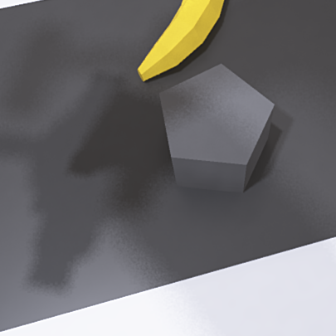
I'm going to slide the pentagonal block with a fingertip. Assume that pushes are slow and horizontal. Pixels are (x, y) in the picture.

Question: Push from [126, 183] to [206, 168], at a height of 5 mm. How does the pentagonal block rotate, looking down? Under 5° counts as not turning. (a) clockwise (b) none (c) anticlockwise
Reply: c
